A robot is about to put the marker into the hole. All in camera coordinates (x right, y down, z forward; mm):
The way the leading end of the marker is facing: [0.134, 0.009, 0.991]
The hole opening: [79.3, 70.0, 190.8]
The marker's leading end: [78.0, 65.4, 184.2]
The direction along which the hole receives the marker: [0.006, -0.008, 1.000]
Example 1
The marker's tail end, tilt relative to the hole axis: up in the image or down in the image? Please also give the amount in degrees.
Up, 1.0 deg

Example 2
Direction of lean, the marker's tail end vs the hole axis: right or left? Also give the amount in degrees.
Left, 7.4 deg

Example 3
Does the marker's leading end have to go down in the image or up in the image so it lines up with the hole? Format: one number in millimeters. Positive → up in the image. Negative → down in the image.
-4.6

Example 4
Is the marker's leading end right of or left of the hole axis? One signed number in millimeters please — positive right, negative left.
-1.3
